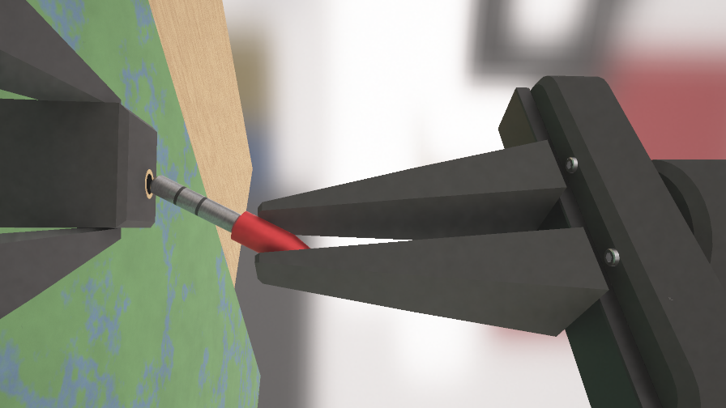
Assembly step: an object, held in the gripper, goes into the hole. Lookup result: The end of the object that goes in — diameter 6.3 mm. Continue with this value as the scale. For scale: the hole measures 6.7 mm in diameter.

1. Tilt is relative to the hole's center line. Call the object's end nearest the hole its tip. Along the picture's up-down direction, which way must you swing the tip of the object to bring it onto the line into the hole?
Downward

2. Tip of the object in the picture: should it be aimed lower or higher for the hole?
lower

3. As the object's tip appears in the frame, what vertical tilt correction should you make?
Tip tilted down

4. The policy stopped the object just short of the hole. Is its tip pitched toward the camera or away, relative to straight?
Its tip is pitched away from the camera.

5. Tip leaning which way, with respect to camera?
Away from the camera.

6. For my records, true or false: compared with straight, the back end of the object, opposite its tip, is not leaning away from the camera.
True

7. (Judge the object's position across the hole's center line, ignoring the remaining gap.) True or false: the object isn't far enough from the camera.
True

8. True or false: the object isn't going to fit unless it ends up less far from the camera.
False
